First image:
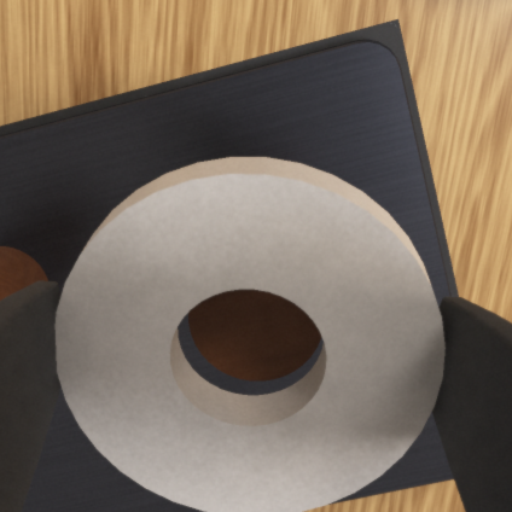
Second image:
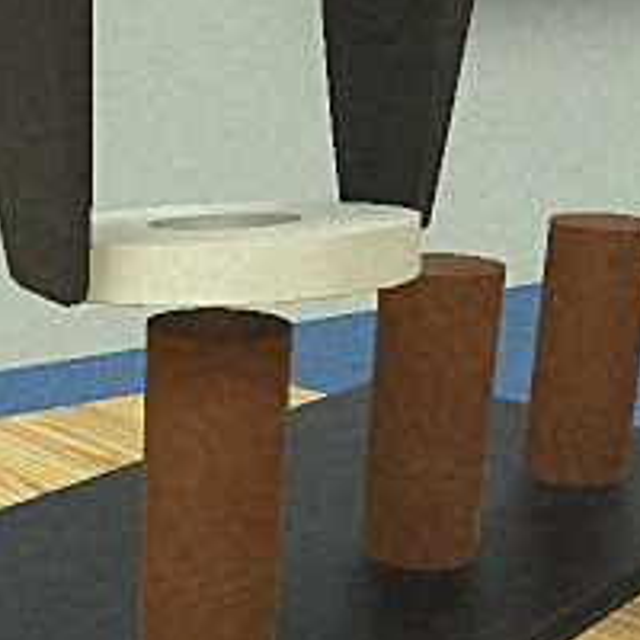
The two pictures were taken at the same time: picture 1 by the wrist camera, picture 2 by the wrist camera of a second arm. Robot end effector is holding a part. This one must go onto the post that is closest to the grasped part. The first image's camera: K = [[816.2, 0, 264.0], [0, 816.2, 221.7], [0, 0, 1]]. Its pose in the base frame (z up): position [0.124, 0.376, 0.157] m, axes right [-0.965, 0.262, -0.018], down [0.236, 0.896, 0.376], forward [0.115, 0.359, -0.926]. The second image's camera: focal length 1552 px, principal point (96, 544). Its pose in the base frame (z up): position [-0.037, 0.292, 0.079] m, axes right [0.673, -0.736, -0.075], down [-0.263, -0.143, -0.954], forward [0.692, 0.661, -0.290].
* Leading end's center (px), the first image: (250, 332)
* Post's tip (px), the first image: (256, 319)
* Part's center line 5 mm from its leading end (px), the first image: (249, 348)
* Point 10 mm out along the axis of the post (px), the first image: (252, 345)
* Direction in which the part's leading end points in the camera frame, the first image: [0.04, -0.36, 0.93]
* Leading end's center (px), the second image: (226, 277)
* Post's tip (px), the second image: (219, 323)
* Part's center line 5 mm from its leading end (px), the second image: (225, 242)
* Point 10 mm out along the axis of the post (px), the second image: (222, 256)
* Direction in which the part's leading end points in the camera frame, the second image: [0.05, 0.95, 0.30]
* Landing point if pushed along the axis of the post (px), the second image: (224, 324)
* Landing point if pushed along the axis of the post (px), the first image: (253, 314)
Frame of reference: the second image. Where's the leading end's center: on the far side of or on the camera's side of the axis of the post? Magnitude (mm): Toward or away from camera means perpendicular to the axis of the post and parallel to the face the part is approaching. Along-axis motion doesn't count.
Camera's side, 0.4 mm
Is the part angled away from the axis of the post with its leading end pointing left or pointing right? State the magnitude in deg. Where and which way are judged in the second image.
Right, 4°
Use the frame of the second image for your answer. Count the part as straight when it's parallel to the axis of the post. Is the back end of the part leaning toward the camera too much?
No
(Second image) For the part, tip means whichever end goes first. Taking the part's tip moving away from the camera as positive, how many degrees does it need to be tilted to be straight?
4°
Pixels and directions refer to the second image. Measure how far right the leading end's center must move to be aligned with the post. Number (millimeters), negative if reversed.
-0.8
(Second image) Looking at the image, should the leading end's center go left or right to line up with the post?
Left
